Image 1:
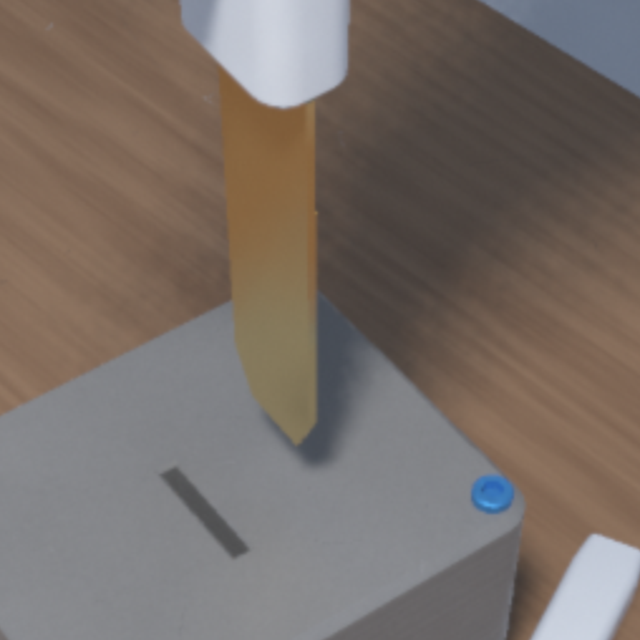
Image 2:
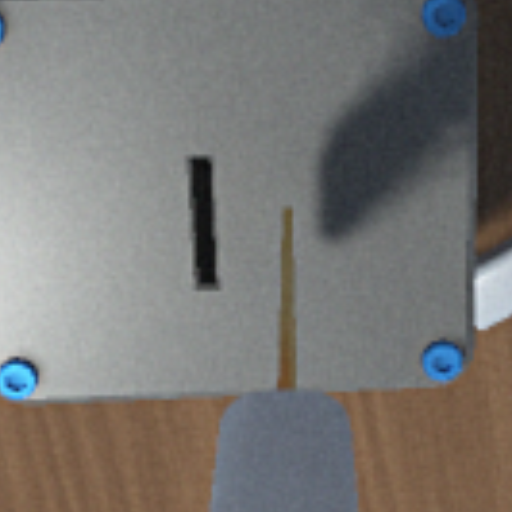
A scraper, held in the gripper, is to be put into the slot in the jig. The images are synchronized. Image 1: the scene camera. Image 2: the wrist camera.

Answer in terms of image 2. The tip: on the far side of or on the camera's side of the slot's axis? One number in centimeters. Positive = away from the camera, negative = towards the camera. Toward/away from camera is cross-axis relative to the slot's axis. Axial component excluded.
+0.04
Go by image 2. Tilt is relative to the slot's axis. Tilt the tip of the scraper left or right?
Left
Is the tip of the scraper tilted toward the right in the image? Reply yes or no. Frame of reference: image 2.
yes
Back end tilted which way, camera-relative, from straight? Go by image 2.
Away from the camera.
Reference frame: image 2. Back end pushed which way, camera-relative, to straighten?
Toward the camera.
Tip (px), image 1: (276, 420)
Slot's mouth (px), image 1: (204, 508)
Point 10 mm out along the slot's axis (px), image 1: (200, 463)
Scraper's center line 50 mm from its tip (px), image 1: (267, 150)
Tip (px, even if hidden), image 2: (289, 251)
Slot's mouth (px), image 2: (204, 223)
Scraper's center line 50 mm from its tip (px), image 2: (288, 415)
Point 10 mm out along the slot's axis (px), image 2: (201, 242)
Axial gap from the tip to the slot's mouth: 1.21 cm
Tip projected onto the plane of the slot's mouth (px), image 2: (287, 227)
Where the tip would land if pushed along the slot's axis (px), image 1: (278, 475)
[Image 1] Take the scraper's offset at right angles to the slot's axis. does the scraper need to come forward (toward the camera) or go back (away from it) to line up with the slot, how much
forward, 5.6 mm
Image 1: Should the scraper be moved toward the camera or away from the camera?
toward the camera
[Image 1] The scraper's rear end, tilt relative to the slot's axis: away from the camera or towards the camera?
Towards
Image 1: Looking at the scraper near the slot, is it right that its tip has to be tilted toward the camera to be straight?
Yes
